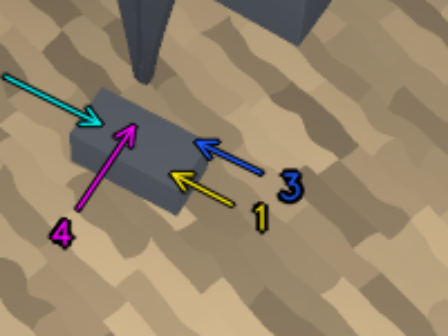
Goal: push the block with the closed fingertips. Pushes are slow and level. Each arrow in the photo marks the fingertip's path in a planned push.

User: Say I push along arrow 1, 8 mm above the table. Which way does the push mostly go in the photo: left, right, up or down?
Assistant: left

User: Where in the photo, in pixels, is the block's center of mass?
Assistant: [139, 151]

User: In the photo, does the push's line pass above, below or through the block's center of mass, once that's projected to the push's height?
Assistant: Through it

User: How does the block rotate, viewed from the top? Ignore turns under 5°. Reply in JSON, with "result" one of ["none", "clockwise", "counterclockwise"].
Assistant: {"result": "none"}
